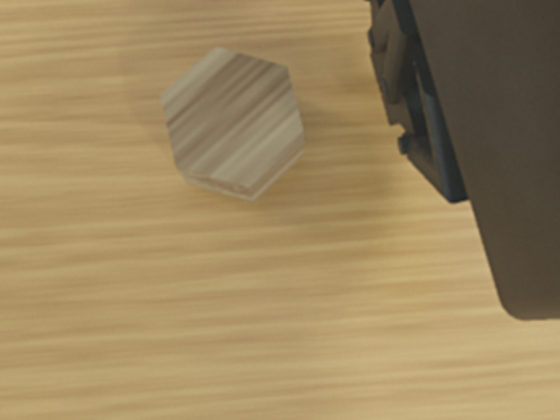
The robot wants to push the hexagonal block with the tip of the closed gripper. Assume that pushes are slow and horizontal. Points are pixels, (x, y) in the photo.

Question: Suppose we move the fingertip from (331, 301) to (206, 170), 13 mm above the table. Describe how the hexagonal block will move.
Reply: It slides, and turns clockwise by about 35° (seen from above).
